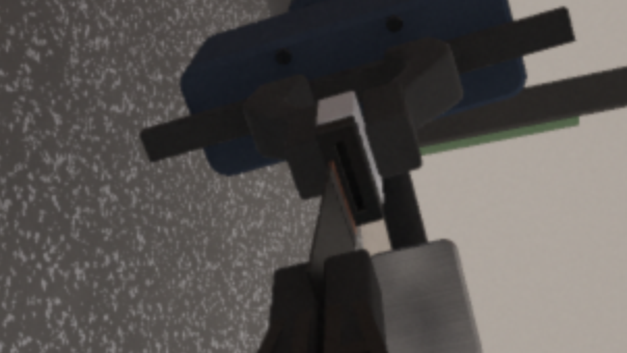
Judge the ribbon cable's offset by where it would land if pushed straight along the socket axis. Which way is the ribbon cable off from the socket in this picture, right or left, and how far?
Left, 2 mm

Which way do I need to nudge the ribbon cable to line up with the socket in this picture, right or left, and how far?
Right, 2 mm

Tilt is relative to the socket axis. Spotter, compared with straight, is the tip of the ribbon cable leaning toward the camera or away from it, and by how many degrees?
Away from the camera, 7°

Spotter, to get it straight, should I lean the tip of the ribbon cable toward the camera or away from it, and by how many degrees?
Toward the camera, 7°

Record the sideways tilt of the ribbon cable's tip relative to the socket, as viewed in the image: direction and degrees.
Right, 2°

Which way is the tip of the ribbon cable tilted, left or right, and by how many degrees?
Right, 2 degrees

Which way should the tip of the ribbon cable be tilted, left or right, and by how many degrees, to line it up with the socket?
Left, 2 degrees

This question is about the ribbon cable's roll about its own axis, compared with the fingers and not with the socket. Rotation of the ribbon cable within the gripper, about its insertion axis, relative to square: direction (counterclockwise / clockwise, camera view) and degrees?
counterclockwise, 4°
